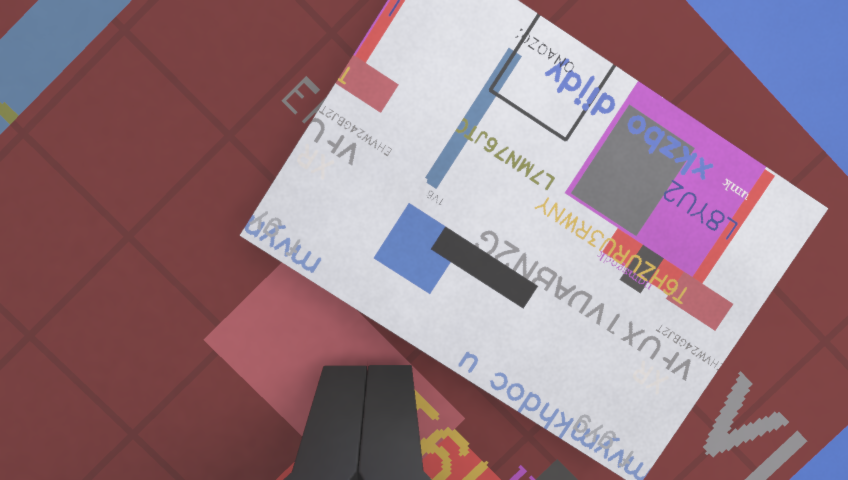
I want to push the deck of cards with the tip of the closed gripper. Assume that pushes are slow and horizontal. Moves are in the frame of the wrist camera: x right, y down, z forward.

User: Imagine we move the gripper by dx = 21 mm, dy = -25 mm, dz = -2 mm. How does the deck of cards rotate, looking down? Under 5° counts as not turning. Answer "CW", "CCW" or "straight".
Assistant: straight
